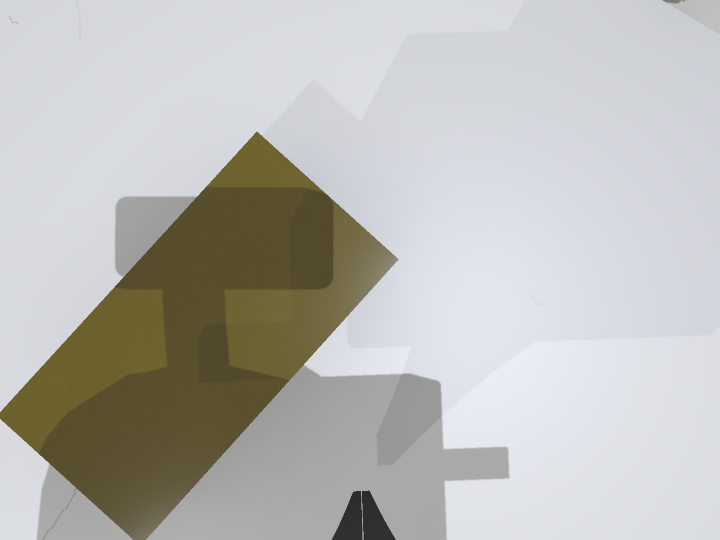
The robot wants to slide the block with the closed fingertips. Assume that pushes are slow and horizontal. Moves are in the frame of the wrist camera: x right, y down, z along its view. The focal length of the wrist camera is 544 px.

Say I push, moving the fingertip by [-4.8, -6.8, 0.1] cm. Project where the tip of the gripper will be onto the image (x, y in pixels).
[189, 260]

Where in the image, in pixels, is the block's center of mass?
[214, 331]

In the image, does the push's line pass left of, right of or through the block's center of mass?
Right of it

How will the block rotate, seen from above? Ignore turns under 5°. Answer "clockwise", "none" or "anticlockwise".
anticlockwise

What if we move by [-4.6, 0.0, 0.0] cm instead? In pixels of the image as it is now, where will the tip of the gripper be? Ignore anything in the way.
[195, 505]
